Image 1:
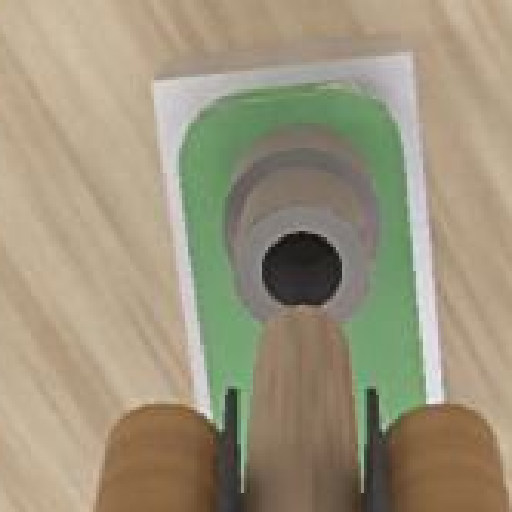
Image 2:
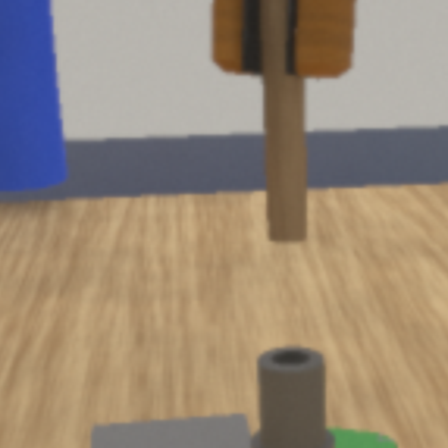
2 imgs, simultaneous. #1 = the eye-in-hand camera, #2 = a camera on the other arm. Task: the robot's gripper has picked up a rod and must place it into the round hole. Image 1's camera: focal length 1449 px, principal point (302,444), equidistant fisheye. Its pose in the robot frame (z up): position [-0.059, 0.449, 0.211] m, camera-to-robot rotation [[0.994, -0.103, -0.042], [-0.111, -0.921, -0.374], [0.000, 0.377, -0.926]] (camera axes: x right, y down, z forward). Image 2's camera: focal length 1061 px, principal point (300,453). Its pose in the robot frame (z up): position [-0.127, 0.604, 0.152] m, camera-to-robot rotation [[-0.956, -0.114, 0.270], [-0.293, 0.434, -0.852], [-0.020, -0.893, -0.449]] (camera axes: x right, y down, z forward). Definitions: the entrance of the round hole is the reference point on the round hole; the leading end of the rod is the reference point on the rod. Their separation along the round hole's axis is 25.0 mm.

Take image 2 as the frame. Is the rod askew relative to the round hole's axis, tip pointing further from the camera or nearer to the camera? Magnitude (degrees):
0 deg
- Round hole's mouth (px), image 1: (302,271)
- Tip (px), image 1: (302,350)
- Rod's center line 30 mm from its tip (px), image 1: (302,500)
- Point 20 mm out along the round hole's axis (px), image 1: (302,332)
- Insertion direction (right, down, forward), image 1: [0.00, -0.38, 0.93]
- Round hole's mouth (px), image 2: (290,358)
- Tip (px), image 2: (287,237)
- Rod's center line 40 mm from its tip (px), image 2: (282,16)
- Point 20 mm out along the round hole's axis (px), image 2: (288,263)
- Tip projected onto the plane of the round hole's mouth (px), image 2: (290,358)
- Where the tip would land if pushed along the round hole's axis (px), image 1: (302,271)
